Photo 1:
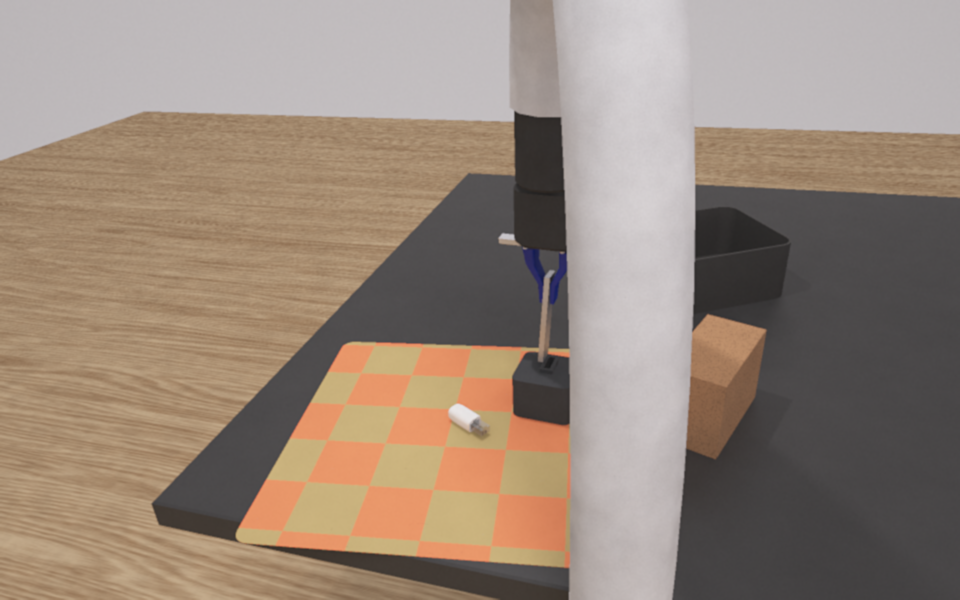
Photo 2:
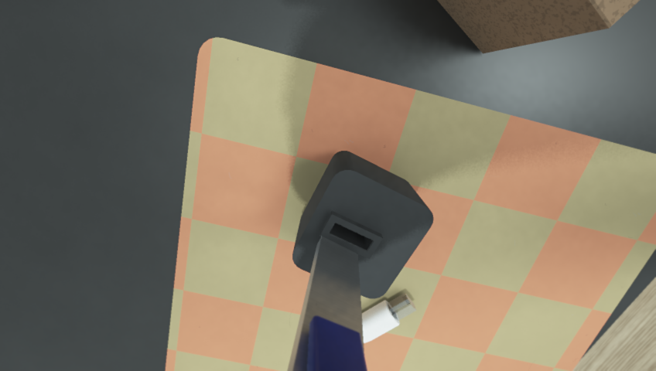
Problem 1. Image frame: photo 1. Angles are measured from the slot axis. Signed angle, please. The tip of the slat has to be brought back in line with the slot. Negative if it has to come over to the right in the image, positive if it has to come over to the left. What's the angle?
-4°

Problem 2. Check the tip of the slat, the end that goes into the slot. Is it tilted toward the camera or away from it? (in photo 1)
Toward the camera

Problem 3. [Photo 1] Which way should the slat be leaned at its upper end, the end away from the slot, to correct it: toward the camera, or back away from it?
Toward the camera

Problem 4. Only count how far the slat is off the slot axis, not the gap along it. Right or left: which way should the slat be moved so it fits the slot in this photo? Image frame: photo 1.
right

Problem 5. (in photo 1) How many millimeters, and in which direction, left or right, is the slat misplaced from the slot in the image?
6.5 mm, left

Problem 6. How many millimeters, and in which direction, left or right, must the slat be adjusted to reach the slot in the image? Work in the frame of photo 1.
6.5 mm, right

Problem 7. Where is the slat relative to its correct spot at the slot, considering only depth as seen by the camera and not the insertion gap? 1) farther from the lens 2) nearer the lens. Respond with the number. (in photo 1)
1
